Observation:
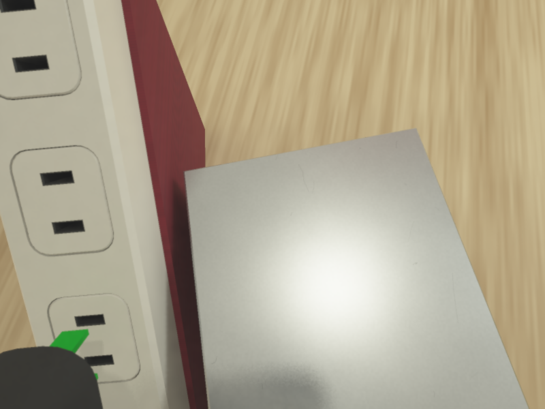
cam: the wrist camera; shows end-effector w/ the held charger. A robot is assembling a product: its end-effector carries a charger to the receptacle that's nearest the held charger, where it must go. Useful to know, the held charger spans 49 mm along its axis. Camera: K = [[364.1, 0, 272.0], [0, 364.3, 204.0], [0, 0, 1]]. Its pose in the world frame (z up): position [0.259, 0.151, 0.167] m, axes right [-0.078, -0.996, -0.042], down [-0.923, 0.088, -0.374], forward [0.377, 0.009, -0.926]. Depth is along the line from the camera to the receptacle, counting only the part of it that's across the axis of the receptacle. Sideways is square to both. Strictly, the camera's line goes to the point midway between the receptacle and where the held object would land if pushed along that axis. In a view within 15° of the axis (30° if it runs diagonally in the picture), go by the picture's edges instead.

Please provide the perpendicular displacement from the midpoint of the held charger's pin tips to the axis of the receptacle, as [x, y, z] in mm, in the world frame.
[-1.9, 1.4, -1.4]
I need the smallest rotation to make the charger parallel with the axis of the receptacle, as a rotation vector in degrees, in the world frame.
[-2, 0, -2]
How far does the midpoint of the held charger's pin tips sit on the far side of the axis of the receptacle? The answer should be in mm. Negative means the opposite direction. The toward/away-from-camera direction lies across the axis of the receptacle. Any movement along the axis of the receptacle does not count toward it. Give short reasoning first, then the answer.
Tip at (81, 354), receptacle at (94, 340)
Gap along the axis ≈ 9.2 mm
Pushed straight in, it lands at (97, 333)
Its miss has a component of 8.3 px closer to the camera
Scale that way ≈ 3.18 px/mm
Offset = 8.3 / 3.18 = 2.6 mm
Answer: -2.6
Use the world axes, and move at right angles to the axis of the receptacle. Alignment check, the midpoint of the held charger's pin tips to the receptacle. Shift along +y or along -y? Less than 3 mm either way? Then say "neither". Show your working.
Move right ≈ 0.6 mm, along [-0.56, -0.72, -0.40]
Move farther from the camera ≈ 2.6 mm, along [-0.59, 0.69, -0.42]
y: 0.6 × -0.72 + 2.6 × 0.69 = 1.4 mm
Answer: neither
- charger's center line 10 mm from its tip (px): (61, 382)
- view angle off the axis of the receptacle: 41 degrees
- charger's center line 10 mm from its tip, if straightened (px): (59, 382)
